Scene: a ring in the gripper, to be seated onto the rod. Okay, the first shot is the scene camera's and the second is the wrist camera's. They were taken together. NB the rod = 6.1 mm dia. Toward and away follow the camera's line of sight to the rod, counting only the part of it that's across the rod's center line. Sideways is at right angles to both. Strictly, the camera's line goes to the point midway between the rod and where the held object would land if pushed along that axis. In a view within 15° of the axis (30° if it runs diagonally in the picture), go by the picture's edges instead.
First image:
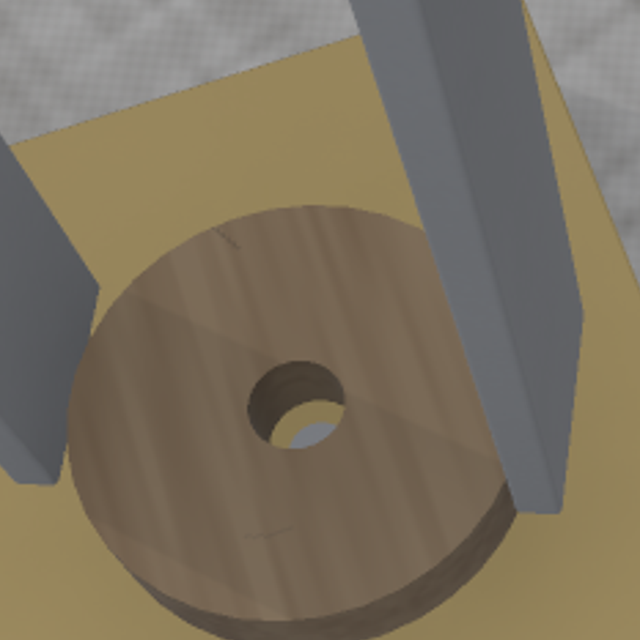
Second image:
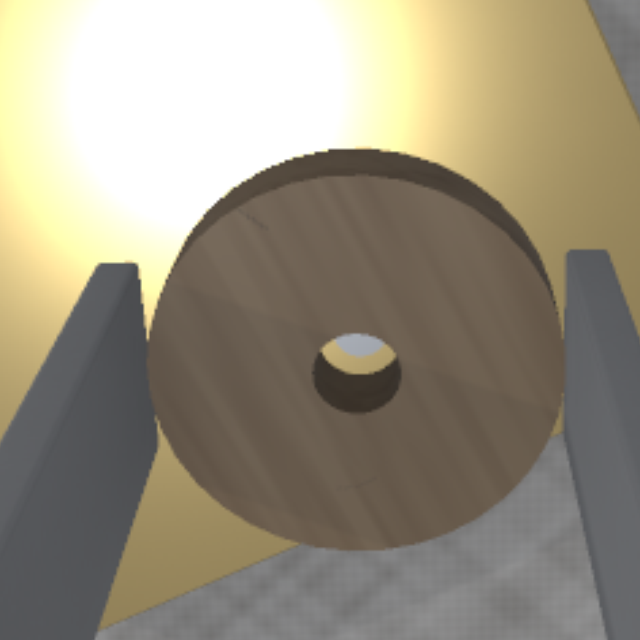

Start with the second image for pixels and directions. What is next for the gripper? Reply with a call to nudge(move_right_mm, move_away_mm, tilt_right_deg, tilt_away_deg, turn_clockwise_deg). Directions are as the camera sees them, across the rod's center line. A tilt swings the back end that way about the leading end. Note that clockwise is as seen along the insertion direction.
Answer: nudge(0.0, 0.1, 0, 0, 0)
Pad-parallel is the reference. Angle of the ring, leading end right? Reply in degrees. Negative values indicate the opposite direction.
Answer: 0
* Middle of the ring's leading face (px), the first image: (316, 442)
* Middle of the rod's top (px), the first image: (319, 450)
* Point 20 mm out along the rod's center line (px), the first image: (273, 363)
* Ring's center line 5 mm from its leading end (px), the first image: (305, 422)
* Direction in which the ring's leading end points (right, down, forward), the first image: [0.01, 0.38, 0.92]
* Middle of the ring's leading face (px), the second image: (359, 336)
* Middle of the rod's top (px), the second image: (360, 331)
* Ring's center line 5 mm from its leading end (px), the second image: (358, 356)
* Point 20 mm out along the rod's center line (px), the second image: (353, 417)
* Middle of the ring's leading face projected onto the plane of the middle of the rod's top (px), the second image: (360, 330)
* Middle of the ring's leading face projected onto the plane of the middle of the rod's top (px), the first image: (319, 449)
